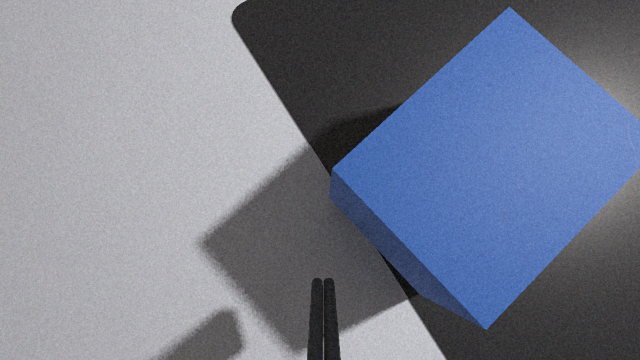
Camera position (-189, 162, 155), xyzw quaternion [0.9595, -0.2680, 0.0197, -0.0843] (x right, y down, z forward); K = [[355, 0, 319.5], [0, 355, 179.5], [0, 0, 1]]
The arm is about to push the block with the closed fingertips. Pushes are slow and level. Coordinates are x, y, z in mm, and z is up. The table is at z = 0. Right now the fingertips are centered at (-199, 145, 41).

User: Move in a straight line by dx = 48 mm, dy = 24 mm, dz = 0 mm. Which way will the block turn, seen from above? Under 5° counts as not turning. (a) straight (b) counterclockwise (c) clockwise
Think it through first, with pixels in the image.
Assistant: The push goes from (323, 304) to (410, 160).
In the image, it goes mostly up.
The center of mass is at (456, 176). Projected to the push's height, it's at (467, 170).
The push's line passes left of the center of mass.
Pushing up, left of the center of mass, turns it clockwise.
Answer: c

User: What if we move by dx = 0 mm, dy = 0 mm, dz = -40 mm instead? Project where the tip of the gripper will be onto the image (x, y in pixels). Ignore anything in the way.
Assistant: (323, 288)

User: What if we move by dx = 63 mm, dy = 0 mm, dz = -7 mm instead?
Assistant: (480, 201)
